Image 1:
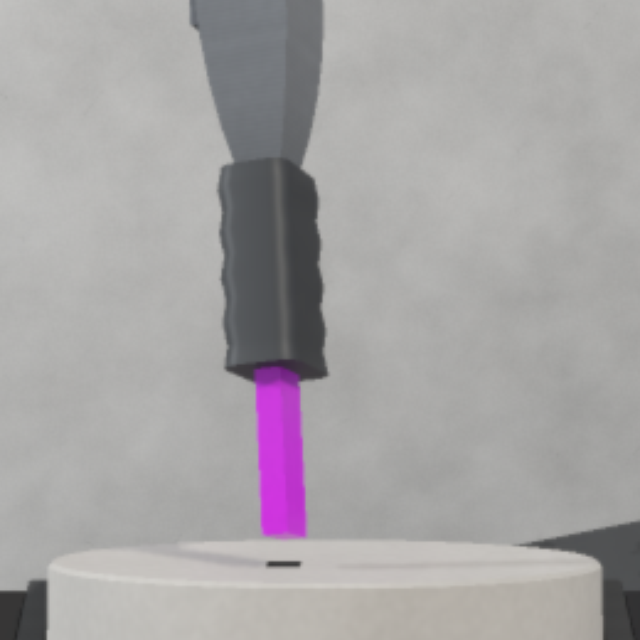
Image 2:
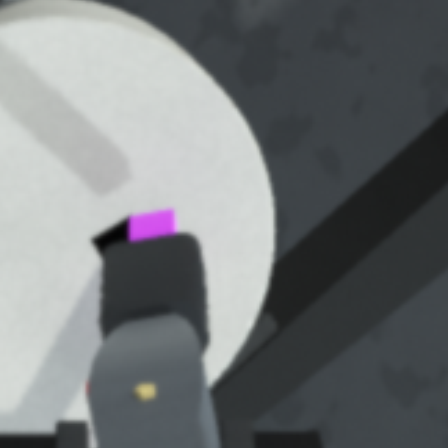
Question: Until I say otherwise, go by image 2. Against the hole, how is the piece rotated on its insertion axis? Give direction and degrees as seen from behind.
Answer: Clockwise 19°

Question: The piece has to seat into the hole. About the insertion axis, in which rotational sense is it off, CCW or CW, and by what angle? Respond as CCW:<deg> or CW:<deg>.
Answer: CW:19

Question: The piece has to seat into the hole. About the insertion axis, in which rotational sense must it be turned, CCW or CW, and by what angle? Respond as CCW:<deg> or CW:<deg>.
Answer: CCW:19

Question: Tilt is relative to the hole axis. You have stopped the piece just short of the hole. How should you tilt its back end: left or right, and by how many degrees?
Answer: Right, 7°

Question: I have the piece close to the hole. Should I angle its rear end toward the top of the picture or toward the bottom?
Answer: Top

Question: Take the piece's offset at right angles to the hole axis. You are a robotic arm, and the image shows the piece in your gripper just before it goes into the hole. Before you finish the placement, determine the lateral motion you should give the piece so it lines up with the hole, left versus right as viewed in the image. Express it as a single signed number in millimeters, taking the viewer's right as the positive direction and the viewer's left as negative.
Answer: -3.1 mm

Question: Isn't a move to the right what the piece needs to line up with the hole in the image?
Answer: No

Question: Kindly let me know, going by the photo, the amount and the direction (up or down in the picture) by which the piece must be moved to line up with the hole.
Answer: Down, 2.0 mm

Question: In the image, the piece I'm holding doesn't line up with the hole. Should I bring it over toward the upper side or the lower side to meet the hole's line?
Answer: lower

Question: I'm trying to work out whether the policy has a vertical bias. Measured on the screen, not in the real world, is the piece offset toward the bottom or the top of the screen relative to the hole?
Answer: Top
